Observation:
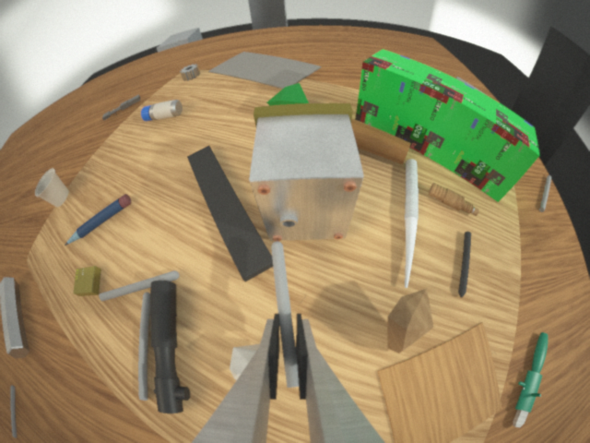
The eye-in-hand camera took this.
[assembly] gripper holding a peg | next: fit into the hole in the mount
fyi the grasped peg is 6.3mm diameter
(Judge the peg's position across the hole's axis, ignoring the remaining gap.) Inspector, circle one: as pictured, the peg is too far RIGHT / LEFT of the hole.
Left

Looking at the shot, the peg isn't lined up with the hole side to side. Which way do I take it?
Right

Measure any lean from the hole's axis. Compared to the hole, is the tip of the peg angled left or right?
Left.

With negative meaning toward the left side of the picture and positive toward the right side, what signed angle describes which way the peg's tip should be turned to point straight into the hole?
+6.6°

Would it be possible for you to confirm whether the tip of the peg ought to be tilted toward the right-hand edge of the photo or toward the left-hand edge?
It ought to be tilted toward the right-hand edge.

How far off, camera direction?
10 mm too far from the camera.

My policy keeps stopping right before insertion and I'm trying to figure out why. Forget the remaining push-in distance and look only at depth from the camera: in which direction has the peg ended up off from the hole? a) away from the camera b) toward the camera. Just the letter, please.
a

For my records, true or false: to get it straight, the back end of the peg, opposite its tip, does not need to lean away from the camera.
False
